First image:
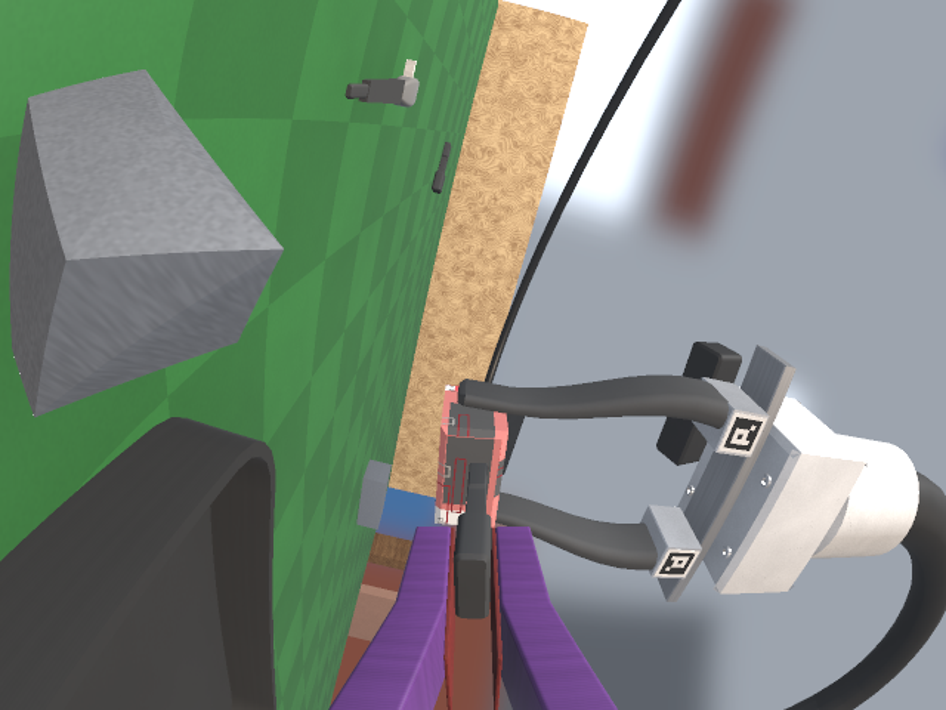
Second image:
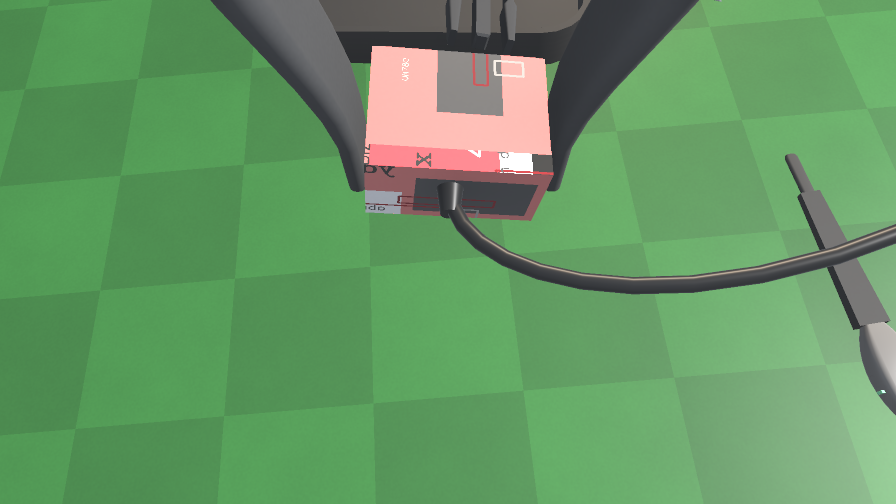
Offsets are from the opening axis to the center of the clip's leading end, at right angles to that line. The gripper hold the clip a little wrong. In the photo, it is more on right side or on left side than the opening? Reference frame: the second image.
Right side
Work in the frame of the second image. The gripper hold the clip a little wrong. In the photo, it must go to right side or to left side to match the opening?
Left side
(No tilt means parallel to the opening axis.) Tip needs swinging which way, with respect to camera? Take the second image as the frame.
Away from the camera.
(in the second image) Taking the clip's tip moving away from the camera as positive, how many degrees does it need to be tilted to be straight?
3°
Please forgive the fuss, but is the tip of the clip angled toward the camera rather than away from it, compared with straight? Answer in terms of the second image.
Yes
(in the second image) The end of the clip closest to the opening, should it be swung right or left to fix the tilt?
It should be swung right.
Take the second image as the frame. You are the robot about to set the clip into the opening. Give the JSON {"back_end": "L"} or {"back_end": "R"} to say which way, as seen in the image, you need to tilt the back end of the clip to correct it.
{"back_end": "L"}
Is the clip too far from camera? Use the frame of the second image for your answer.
Yes
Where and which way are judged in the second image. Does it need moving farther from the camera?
No.
